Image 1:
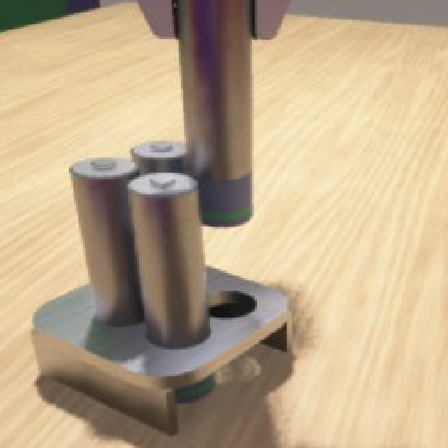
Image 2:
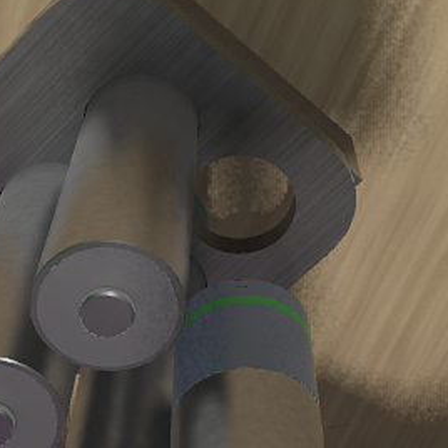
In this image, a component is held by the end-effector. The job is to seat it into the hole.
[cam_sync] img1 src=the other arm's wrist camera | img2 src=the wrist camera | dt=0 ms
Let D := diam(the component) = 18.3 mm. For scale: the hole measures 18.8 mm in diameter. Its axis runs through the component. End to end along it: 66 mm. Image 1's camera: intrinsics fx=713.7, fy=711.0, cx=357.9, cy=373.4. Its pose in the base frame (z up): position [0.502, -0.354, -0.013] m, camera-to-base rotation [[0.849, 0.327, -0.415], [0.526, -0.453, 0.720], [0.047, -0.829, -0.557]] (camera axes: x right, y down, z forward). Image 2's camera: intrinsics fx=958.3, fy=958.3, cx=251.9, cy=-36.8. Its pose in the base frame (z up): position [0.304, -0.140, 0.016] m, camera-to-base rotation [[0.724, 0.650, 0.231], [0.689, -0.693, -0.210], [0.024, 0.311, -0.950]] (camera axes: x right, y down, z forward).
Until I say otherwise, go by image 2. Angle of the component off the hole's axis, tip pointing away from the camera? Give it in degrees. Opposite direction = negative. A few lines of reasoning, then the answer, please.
Tip at x=242, y=328
10 mm back along its center line: x=244, y=388
If it were straight, that would be at x=243, y=381
The difference has a component of 7.6 px away from the camera
At about 6.42 px/mm, that's 7.6 / 6.42 = 1.2 mm
Its tail end leans asin(1.2 / 10) = 7° that way, so its tip points toward the camera
Final answer: -7
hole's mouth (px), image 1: x=227, y=304
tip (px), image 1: x=221, y=213
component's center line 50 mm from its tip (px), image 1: x=214, y=33
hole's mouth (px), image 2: x=239, y=205
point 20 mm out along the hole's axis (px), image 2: x=241, y=280
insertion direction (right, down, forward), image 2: [-0.02, -0.31, 0.95]
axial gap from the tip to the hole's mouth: 30.4 mm
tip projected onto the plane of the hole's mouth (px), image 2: x=239, y=205
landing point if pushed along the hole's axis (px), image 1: x=227, y=304
